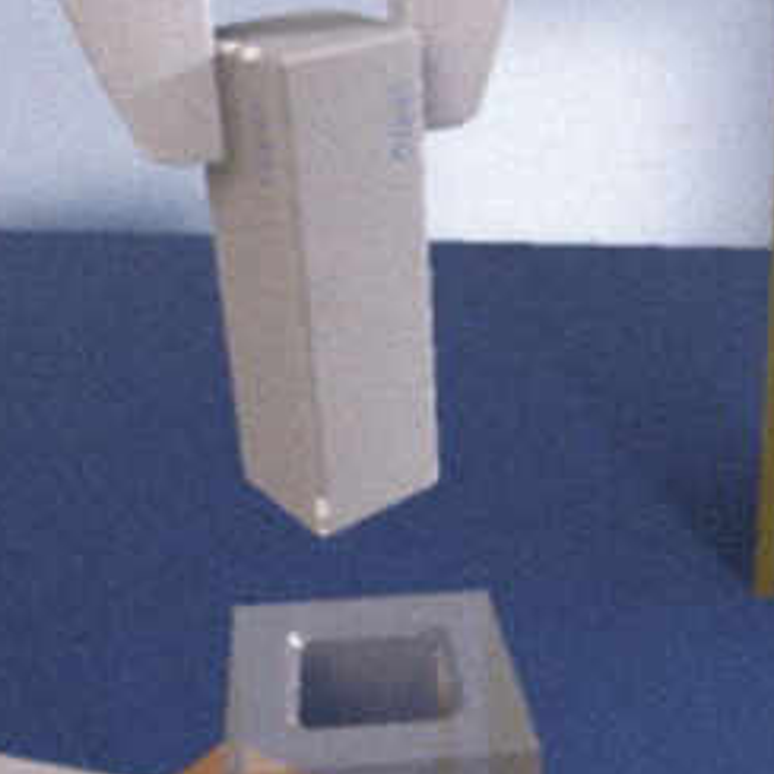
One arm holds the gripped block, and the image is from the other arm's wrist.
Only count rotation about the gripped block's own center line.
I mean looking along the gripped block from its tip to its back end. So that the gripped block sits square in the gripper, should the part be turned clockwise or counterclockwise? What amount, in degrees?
counterclockwise, 16°

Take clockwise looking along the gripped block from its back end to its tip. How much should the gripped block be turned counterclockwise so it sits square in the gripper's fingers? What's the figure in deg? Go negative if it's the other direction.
-16

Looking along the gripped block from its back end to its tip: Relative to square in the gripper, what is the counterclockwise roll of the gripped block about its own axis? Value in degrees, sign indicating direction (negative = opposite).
16

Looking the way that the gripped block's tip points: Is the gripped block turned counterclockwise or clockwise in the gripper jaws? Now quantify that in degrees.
counterclockwise, 16°
